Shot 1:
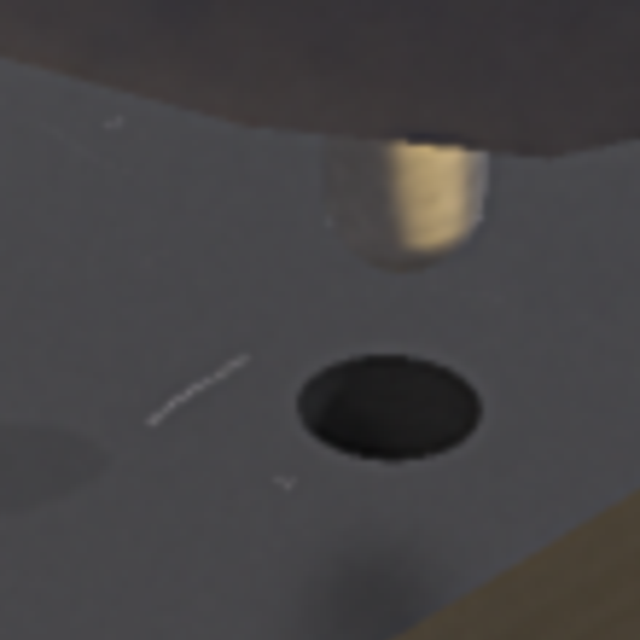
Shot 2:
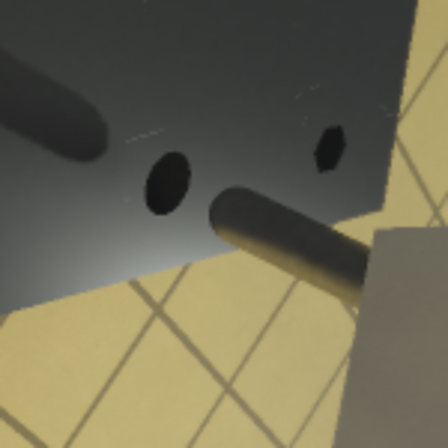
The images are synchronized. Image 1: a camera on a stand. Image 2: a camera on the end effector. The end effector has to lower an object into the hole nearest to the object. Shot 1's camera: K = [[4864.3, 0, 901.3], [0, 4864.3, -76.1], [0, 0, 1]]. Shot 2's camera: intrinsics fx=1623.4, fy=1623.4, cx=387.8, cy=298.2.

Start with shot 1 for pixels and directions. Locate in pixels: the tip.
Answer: [404, 253]
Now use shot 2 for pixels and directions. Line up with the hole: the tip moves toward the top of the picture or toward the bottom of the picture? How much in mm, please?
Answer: 0 mm
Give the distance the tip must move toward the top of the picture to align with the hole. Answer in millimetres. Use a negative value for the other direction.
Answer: 0
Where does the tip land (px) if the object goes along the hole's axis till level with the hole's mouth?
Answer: [168, 185]
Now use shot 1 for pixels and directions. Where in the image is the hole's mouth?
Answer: [389, 407]
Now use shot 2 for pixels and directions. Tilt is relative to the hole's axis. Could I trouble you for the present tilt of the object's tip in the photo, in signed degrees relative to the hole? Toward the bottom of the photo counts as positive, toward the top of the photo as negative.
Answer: -4°
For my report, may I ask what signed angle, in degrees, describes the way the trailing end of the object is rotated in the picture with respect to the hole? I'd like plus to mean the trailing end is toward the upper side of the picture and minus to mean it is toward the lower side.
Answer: -4°
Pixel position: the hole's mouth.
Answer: [167, 183]
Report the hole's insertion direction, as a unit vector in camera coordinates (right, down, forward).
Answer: [-0.81, -0.33, 0.50]
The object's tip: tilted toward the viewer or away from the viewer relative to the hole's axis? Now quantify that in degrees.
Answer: 5 deg away
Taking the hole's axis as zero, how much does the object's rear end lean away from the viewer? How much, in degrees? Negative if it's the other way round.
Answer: -5
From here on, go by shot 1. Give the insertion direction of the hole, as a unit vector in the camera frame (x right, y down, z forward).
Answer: [-0.10, 0.87, 0.48]
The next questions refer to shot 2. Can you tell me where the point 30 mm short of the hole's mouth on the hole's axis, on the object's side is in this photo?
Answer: [377, 266]
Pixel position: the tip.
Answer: [218, 205]
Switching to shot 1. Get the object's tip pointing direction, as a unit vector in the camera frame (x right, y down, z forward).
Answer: [-0.05, 0.82, 0.57]
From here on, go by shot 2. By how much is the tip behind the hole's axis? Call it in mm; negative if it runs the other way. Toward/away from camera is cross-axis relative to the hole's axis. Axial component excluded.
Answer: 0
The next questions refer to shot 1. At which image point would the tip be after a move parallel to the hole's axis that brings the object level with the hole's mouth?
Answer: [395, 409]
